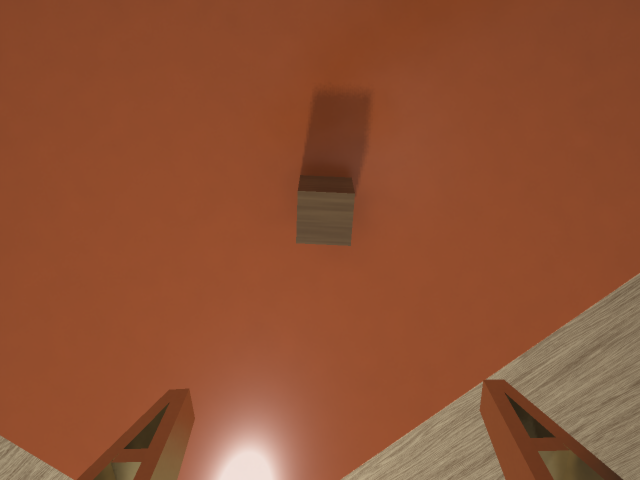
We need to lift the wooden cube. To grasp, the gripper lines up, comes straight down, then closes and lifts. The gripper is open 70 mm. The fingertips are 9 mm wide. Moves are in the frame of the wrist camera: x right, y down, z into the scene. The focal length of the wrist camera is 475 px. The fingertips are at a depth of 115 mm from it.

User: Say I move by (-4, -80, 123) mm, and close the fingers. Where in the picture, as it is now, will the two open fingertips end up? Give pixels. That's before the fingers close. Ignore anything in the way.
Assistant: (251, 159) and (390, 153)

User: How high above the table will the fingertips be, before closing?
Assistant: 12 mm

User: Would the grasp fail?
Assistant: Yes
